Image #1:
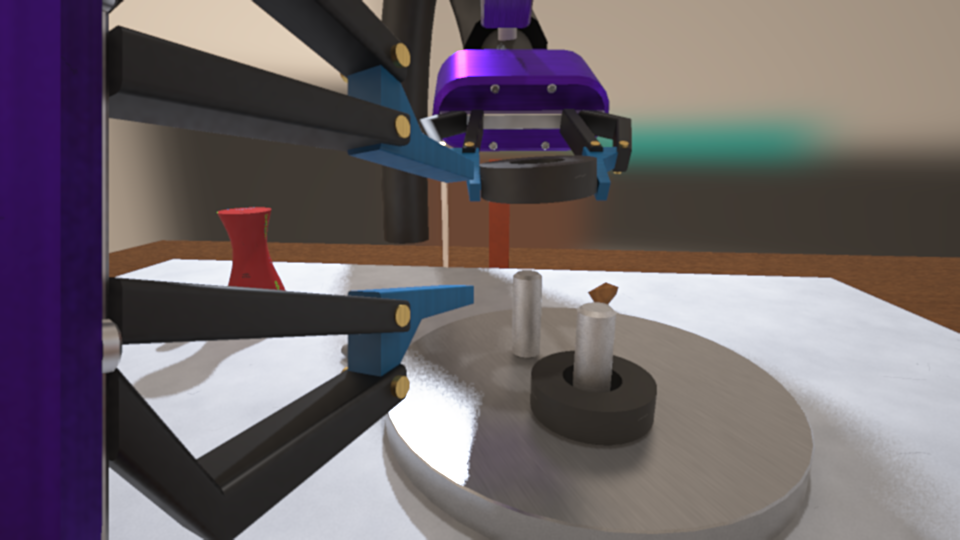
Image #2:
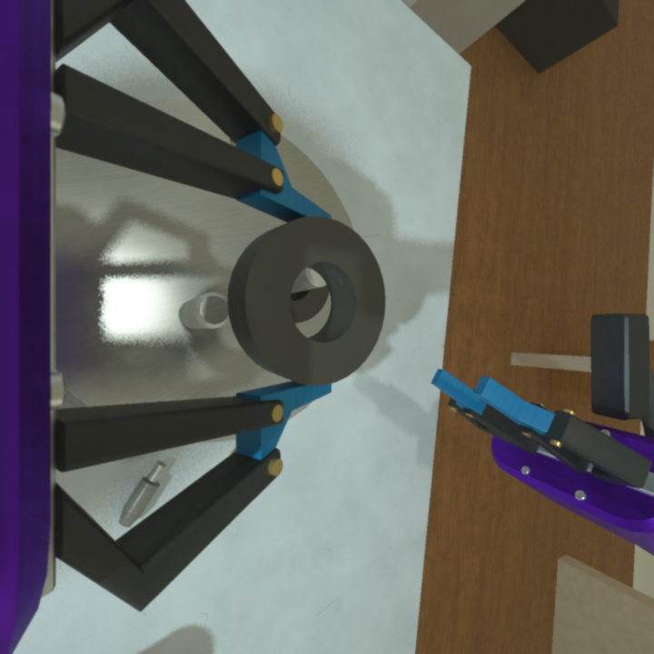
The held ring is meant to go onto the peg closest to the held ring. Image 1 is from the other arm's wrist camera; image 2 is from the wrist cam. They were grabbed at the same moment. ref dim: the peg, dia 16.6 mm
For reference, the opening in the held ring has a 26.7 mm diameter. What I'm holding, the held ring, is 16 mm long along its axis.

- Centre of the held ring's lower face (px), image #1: [537, 193]
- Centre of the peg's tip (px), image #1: [527, 272]
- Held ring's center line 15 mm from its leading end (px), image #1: [537, 162]
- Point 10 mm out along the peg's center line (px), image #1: [528, 255]
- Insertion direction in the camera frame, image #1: [0.01, 0.97, 0.26]
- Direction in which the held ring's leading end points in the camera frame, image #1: [0.07, 0.95, 0.31]
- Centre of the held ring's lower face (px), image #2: [301, 302]
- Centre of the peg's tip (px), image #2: [214, 310]
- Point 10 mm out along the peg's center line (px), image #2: [220, 308]
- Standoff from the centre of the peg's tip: 46.1 mm
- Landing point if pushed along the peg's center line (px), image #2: [257, 309]
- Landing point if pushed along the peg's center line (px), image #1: [535, 283]
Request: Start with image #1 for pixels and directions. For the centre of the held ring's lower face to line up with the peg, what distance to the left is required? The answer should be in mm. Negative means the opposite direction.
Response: 4.0
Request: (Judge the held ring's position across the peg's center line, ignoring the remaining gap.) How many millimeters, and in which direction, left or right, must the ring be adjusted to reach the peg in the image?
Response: 4.0 mm, left
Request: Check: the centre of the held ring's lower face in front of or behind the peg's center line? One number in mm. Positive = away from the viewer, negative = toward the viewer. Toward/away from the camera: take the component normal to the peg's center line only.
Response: -20.0
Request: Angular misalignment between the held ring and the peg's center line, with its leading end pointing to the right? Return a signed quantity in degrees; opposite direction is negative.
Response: 3
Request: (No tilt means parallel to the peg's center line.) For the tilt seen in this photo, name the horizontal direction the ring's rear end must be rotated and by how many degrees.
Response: Right, 3°
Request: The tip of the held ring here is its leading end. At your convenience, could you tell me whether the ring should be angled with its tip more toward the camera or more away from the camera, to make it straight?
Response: Toward
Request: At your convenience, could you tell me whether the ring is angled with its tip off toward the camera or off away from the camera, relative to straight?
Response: Away
